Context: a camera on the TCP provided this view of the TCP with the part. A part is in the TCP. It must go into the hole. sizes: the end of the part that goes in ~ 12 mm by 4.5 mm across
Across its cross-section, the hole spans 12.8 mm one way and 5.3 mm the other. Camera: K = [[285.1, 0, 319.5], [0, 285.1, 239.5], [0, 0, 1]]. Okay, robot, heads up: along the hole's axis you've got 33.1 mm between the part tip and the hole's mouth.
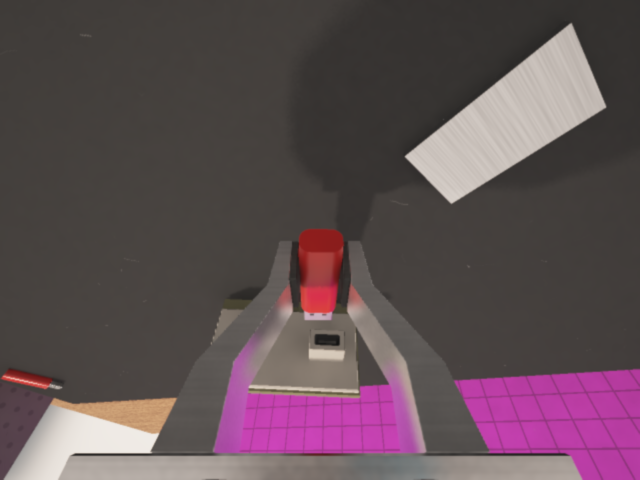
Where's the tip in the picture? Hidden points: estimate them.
(317, 315)
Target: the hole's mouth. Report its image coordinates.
(327, 339)
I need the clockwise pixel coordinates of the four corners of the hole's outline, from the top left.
(315, 334), (339, 335), (339, 345), (315, 344)
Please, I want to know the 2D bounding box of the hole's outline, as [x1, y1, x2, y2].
[315, 334, 339, 345]
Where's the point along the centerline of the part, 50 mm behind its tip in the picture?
(320, 246)
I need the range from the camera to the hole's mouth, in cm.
16.4 cm
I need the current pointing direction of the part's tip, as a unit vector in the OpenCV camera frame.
[-0.02, 0.63, 0.77]
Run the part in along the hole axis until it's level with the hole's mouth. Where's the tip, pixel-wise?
(317, 346)
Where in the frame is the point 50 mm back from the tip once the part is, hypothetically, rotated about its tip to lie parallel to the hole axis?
(319, 237)
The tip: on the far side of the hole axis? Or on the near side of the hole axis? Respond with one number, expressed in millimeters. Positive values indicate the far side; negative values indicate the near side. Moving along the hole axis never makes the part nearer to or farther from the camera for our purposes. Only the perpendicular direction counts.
-4.1
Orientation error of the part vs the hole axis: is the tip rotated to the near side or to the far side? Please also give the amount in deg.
far side, 4°
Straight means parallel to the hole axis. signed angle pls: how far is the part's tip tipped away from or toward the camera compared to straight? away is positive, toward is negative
+4°
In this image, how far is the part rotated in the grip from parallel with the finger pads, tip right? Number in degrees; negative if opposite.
-1
